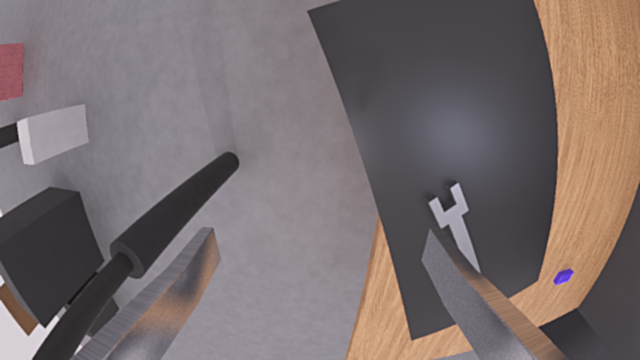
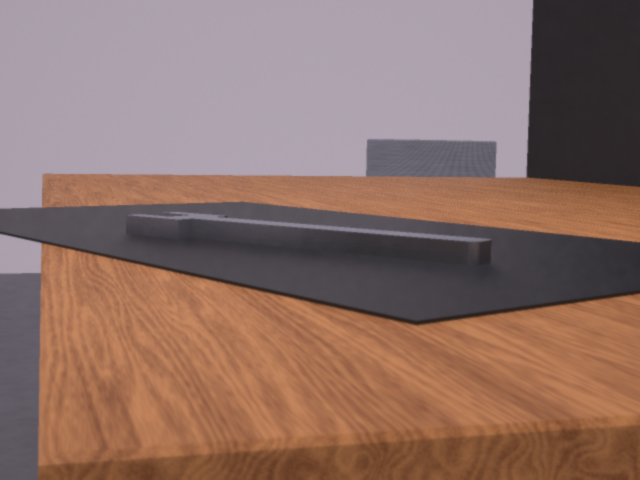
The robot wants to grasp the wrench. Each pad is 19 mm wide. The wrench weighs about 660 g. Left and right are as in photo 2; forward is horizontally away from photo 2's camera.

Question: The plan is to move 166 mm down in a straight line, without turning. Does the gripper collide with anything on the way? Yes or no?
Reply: No
